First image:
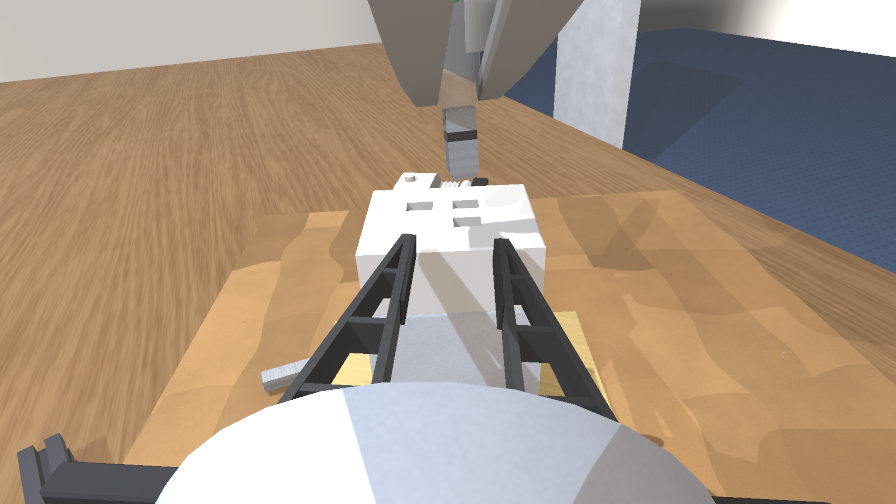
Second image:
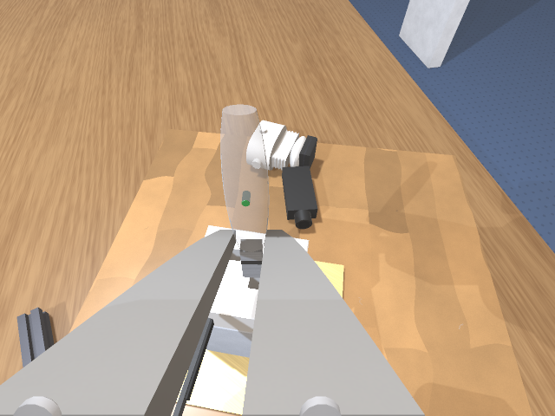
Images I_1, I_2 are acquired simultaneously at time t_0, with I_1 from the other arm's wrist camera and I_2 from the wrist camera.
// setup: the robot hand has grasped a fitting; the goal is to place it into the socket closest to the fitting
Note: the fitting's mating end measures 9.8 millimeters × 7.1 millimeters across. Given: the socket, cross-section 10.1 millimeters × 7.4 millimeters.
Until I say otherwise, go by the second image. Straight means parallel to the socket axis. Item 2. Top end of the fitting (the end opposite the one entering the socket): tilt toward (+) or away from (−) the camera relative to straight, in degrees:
-8°
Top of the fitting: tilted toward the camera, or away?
Away
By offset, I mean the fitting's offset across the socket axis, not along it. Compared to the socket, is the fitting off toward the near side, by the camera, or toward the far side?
Toward the near side, 2.5 mm.
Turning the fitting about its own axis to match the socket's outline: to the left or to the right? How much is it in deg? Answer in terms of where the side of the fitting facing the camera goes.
left, 9 degrees
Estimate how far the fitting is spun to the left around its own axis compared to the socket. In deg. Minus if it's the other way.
-9
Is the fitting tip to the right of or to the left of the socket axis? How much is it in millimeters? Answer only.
left, 1.8 mm
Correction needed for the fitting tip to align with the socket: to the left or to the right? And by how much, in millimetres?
right, 1.8 mm
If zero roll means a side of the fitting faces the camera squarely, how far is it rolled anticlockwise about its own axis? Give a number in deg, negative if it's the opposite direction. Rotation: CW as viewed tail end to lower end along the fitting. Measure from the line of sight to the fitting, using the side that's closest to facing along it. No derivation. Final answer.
-7
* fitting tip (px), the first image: [463, 177]
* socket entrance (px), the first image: [467, 221]
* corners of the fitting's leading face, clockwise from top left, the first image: [451, 176], [471, 174], [475, 177], [454, 180]
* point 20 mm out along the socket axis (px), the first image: [465, 169]
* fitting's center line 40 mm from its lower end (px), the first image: [454, 50]
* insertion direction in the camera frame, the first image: [0.04, 0.86, 0.50]
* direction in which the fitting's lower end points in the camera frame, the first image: [0.08, 0.92, 0.38]
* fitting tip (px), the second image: [253, 273]
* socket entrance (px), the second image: [257, 283]
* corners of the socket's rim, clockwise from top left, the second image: [250, 275], [268, 278], [265, 290], [247, 287]
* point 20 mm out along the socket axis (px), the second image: [256, 266]
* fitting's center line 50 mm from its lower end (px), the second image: [247, 202]
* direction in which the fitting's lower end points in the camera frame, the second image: [-0.01, 0.70, 0.72]
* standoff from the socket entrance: 18.4 mm
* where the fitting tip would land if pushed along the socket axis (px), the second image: [255, 287]
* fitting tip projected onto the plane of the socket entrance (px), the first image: [464, 225]
